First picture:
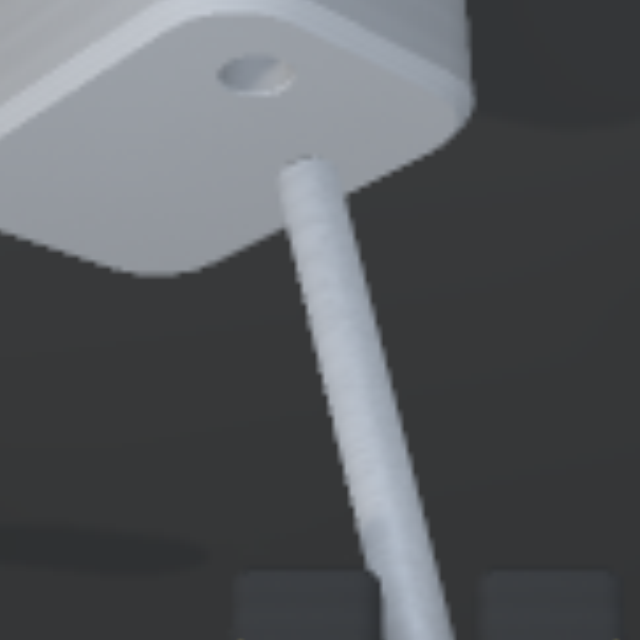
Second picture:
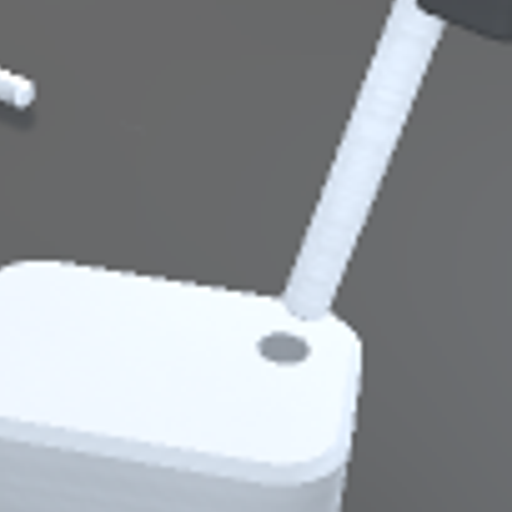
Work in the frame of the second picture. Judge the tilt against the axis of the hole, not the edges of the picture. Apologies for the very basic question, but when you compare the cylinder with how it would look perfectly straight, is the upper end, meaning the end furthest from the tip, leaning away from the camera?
No
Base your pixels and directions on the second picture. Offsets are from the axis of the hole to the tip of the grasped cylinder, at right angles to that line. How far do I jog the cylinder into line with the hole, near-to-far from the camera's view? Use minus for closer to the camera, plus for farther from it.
+3.0 mm
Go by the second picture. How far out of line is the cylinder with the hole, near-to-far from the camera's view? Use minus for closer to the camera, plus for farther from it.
-3.0 mm
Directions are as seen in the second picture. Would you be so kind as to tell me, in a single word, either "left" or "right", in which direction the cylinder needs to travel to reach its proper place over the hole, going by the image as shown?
left
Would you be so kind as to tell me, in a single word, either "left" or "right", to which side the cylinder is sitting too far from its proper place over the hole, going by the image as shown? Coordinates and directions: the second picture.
right
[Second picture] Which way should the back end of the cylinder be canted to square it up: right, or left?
It should be canted left.
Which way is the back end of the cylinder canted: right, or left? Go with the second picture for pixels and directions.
It's canted right.
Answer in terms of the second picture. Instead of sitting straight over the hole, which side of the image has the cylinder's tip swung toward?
Left
